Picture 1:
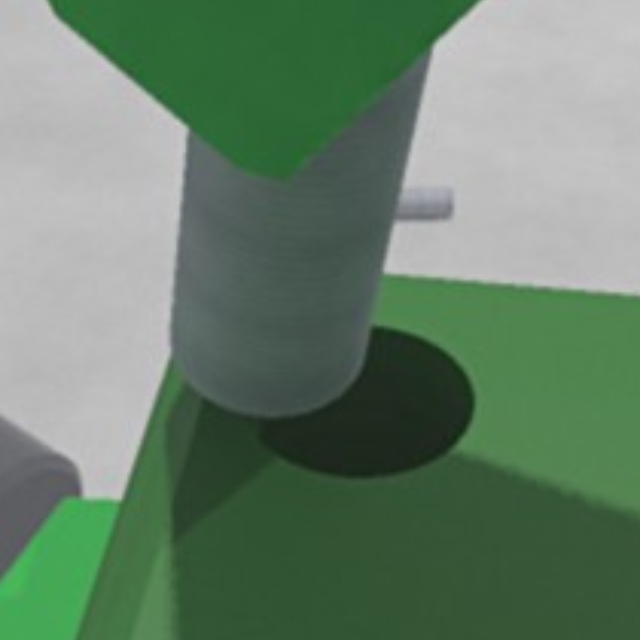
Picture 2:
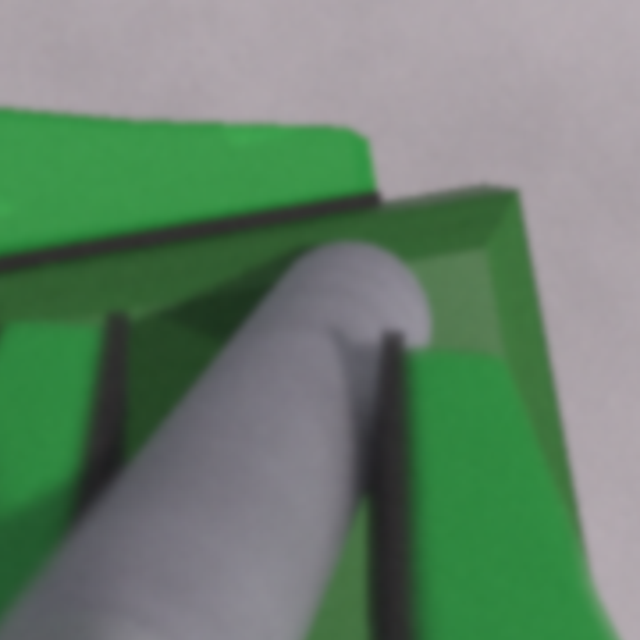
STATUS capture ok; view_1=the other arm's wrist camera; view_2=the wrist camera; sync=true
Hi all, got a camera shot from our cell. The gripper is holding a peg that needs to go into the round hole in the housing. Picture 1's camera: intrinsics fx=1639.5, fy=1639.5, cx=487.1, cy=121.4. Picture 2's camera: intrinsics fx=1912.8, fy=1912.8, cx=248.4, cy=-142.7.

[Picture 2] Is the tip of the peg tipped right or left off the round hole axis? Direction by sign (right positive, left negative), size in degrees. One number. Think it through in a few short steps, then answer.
Tip at (351, 321)
30 mm back along its center line: (190, 588)
If it were straight, that would be at (390, 414)
The difference has a component of 200.9 px left
At about 35.68 px/mm, that's 200.9 / 35.68 = 5.6 mm
Its tail end leans asin(5.6 / 30) = 11° that way, so its tip points right
=> +11
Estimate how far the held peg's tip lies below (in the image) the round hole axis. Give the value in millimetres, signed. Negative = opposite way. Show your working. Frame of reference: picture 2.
Tip at (351, 321), round hole at (342, 398)
Gap along the axis ≈ 1.6 mm
Pushed straight in, it lands at (349, 318)
Its miss has a component of 80.5 px up in the image
Scale that way ≈ 23.28 px/mm
Offset = 80.5 / 23.28 = 3.5 mm
=> -3.5
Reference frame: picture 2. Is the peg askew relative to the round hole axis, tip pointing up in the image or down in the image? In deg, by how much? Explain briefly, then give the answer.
Tip at (351, 321)
30 mm back along its center line: (190, 588)
If it were straight, that would be at (390, 414)
The difference has a component of 180.6 px down in the image
At about 37.09 px/mm, that's 180.6 / 37.09 = 4.9 mm
Its tail end leans asin(4.9 / 30) = 9° that way, so its tip points up in the image
=> 9° up
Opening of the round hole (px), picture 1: (359, 396)
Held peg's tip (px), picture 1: (268, 335)
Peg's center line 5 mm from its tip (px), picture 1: (283, 241)
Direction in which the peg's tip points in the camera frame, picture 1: [-0.19, 0.71, 0.68]
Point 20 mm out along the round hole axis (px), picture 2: (362, 474)
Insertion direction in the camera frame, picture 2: [0.02, 0.15, 0.99]
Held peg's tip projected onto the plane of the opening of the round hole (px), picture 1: (268, 372)
